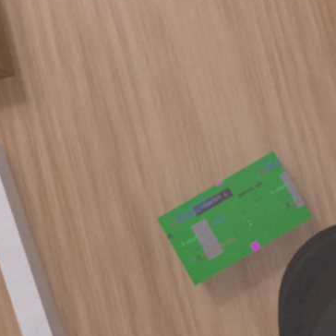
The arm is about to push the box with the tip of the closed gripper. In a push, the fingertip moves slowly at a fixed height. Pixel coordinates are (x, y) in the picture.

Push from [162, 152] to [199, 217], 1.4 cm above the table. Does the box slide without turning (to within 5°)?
No
